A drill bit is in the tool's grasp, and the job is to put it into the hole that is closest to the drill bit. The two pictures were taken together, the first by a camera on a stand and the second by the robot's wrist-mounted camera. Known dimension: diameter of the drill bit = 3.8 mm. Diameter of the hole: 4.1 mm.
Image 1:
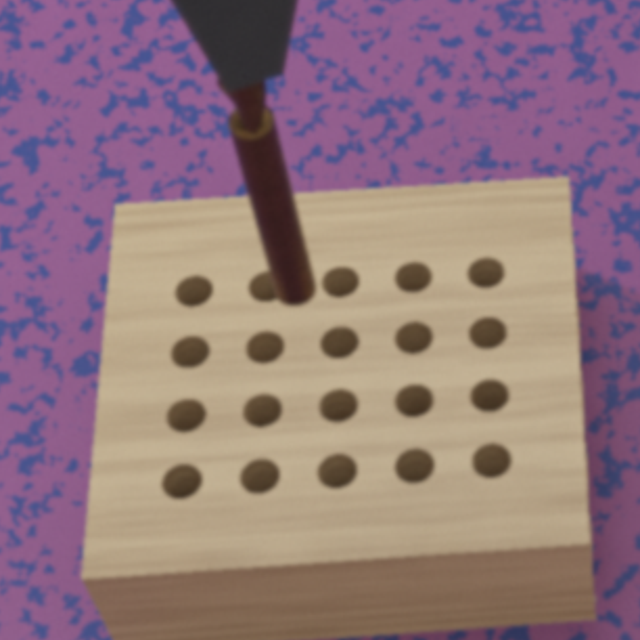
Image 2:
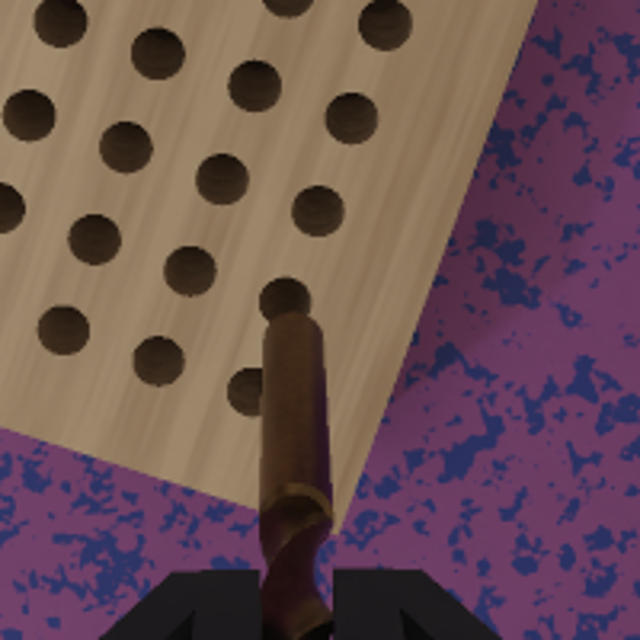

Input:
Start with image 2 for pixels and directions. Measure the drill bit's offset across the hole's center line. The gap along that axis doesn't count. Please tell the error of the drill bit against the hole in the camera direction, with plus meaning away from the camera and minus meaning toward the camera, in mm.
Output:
-0.9 mm

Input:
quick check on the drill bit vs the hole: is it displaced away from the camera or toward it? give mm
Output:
toward the camera, 0.9 mm

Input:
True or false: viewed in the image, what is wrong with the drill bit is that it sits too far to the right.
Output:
False
